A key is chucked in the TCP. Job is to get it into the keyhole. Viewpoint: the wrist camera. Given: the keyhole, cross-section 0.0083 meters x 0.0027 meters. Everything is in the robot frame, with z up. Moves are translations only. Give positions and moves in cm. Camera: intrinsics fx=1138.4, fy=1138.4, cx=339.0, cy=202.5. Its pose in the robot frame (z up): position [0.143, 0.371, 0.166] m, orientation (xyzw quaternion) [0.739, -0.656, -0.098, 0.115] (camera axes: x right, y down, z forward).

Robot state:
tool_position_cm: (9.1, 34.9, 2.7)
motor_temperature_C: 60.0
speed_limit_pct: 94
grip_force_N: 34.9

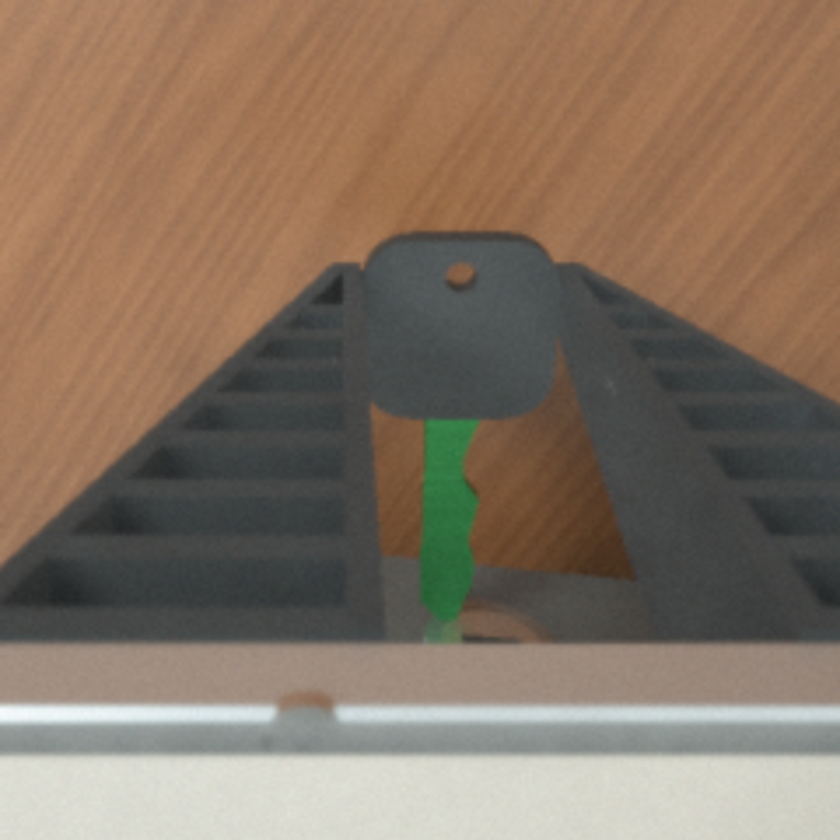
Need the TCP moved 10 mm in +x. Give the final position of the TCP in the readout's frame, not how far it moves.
(10.1, 34.9, 2.7)

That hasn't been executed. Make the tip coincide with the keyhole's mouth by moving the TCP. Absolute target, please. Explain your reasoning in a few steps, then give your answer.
Now at (9.1, 34.9, 2.7)
Move by (0.0, -0.6, 0.5)
x: 9.1 + 0.0 = 9.1
y: 34.9 - 0.6 = 34.3
z: 2.7 + 0.5 = 3.2
=> (9.1, 34.3, 3.2)
